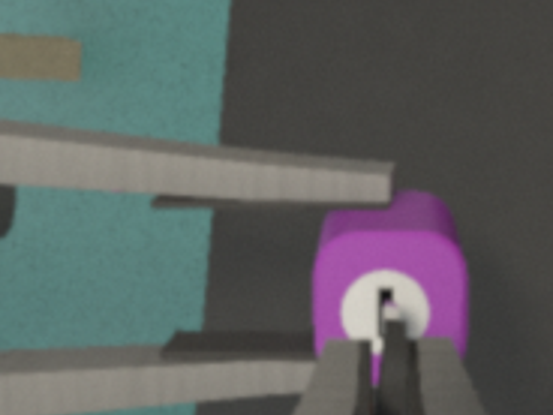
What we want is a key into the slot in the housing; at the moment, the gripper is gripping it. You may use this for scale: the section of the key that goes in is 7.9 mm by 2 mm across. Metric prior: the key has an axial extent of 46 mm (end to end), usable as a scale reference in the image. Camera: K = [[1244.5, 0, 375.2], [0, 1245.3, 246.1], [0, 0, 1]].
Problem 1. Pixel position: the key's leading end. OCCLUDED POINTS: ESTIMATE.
(389, 312)
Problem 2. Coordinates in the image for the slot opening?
(385, 312)
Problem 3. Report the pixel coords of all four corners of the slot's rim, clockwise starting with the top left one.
(376, 287), (393, 286), (393, 338), (377, 338)
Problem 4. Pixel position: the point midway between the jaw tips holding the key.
(389, 383)
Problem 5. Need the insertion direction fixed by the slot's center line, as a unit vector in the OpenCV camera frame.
[0.01, -0.24, 0.97]
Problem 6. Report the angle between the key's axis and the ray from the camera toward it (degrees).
17.4 degrees
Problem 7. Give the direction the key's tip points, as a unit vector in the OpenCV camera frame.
[0.01, -0.25, 0.97]
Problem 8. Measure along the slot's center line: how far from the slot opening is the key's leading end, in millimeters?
5 mm
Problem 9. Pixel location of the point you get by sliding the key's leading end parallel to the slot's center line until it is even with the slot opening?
(389, 302)
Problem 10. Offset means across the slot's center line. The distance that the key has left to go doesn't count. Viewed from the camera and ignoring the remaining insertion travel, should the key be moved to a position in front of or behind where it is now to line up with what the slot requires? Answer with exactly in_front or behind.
behind
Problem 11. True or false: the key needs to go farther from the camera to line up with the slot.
True
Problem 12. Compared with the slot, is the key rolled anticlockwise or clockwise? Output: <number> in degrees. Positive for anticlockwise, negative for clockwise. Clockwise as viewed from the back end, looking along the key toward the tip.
-6.3
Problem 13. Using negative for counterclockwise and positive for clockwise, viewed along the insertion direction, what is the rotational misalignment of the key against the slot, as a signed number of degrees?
+6.3°
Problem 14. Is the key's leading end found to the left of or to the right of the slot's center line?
right
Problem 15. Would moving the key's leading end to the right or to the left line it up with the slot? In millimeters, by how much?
left, 1 mm
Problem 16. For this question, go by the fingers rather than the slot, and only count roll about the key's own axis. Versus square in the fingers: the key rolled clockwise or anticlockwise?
clockwise
